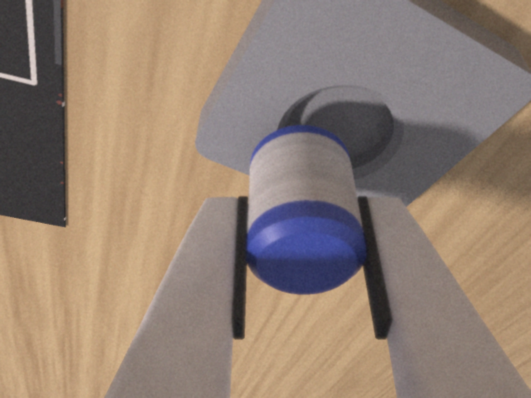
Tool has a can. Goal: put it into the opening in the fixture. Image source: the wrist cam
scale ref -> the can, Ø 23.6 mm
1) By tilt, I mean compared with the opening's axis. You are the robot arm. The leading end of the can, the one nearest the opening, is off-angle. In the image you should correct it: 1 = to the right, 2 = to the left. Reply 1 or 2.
1
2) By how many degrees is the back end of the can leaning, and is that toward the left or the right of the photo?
2°, toward the right.
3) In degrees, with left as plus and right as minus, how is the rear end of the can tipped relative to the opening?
-2°
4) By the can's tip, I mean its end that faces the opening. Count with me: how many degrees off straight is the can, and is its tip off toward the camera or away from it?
3 degrees, away from the camera.
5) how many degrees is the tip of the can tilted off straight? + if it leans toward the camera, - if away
-3°
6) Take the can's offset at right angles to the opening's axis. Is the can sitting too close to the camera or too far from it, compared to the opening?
Too far
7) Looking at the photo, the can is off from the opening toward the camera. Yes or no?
No
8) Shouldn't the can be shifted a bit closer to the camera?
Yes
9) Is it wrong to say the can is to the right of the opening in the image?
Yes
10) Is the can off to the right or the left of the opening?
It's off to the left.
